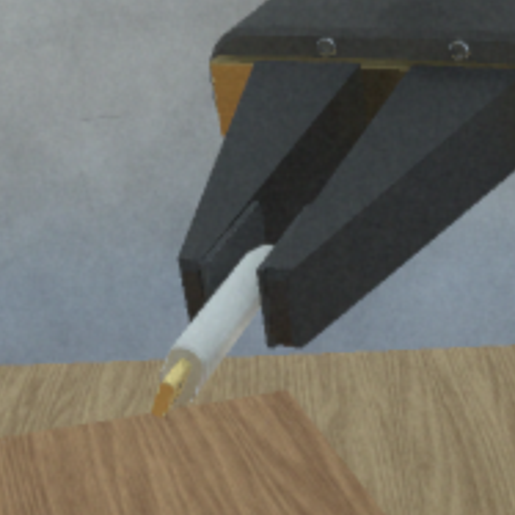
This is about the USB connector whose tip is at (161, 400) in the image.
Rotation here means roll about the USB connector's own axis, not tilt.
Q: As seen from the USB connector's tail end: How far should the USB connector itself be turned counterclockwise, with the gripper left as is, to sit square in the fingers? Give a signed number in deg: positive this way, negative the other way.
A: -27
